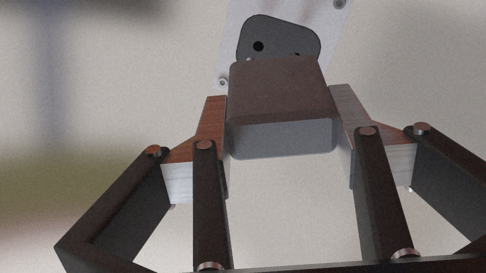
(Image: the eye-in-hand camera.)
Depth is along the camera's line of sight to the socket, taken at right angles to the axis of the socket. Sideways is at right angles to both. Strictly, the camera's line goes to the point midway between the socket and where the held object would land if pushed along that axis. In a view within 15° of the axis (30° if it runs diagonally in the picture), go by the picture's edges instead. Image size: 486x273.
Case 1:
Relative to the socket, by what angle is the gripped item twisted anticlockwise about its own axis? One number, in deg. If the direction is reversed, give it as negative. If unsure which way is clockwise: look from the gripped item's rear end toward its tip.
19

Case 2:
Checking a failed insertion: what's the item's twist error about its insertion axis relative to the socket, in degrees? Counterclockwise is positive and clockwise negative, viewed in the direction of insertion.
19°

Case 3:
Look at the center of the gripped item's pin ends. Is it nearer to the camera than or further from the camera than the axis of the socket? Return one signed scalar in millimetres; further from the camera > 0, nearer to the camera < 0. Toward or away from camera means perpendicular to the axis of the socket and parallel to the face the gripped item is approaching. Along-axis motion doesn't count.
-1

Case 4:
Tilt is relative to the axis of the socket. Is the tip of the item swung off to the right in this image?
No.
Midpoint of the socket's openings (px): (277, 52)
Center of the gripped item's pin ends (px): (271, 59)
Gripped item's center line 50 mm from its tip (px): (279, 115)
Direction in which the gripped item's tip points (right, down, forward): [0.00, -0.56, 0.83]
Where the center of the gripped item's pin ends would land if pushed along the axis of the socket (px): (275, 50)
